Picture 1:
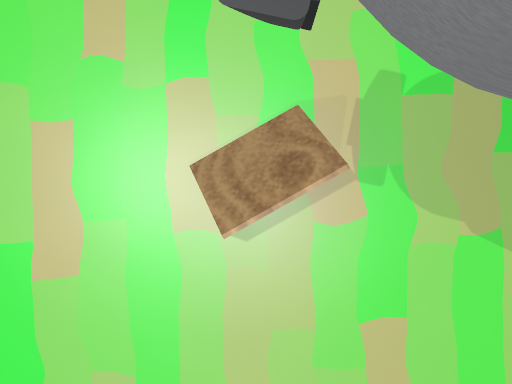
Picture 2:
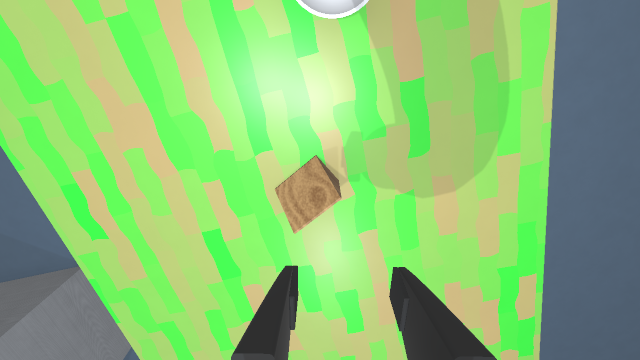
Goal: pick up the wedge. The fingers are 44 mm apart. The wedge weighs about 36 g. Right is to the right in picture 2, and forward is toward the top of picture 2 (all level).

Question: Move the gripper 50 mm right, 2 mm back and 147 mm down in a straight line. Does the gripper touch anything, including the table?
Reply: No.
